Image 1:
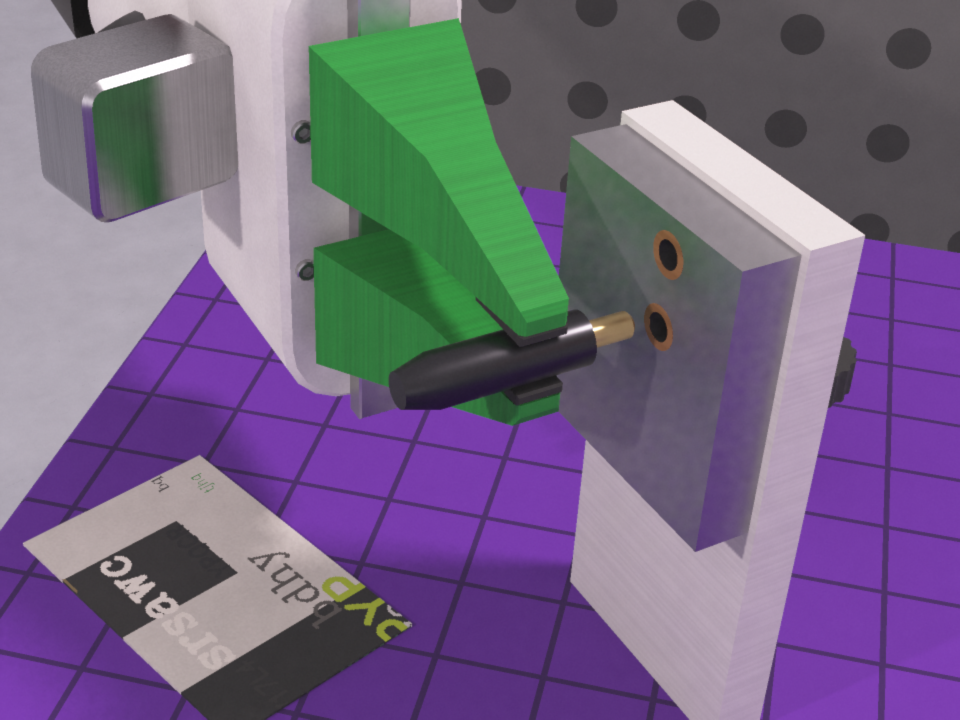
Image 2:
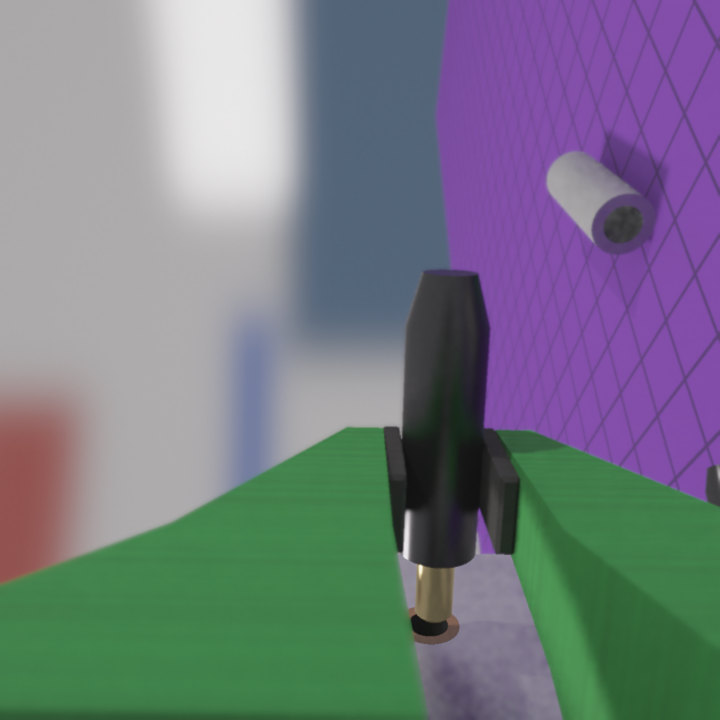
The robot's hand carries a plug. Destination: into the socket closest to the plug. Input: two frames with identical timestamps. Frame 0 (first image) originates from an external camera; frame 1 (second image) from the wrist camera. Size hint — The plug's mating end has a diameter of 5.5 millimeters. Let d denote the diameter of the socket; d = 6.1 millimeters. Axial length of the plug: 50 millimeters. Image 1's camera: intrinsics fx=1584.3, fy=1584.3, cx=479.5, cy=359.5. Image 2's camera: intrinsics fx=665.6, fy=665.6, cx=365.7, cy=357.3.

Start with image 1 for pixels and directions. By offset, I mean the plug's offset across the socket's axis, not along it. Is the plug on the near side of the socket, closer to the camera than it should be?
No

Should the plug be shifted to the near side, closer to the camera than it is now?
Yes

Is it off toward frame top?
Yes
